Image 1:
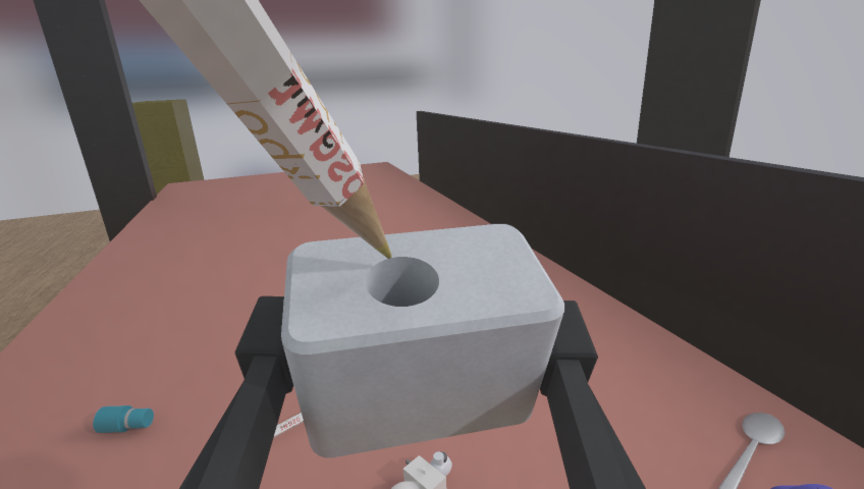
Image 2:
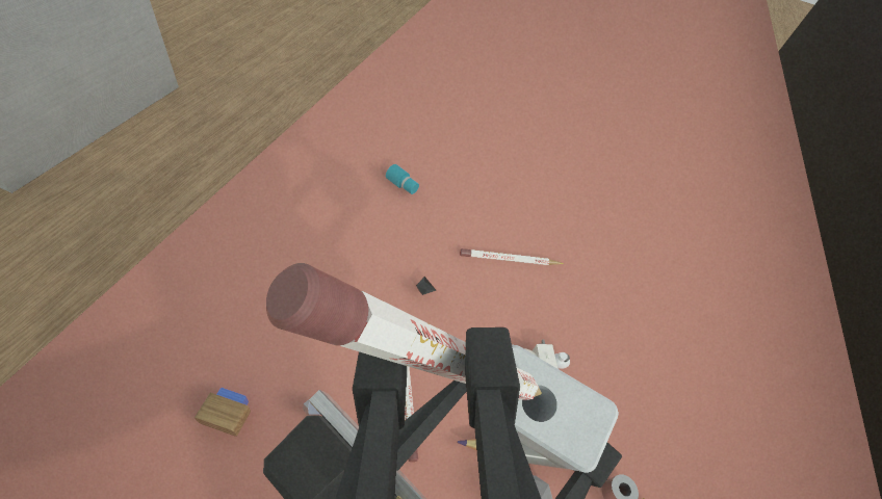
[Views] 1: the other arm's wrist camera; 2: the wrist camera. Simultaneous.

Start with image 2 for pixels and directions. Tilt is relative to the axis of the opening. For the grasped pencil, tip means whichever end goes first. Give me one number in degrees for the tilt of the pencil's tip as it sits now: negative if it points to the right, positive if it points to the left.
-26°
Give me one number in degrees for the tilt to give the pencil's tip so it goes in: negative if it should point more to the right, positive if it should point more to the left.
+26°
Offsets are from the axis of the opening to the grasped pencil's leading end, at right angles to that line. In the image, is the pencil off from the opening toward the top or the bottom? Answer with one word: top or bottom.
top
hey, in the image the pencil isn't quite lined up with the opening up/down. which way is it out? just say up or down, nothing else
up
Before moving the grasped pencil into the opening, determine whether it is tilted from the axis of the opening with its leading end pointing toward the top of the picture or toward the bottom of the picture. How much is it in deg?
1 deg down
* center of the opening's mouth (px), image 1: (402, 280)
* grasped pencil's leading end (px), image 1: (389, 256)
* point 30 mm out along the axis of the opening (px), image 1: (400, 106)
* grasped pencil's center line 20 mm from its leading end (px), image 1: (333, 179)
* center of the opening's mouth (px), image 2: (539, 403)
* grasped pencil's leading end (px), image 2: (540, 393)
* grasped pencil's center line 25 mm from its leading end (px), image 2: (519, 384)
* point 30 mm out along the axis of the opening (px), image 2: (560, 395)
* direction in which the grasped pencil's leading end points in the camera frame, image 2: [0.44, 0.36, 0.82]
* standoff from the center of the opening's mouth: 3.2 mm
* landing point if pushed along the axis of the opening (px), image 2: (538, 393)
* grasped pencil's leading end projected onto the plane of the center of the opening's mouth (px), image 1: (390, 270)
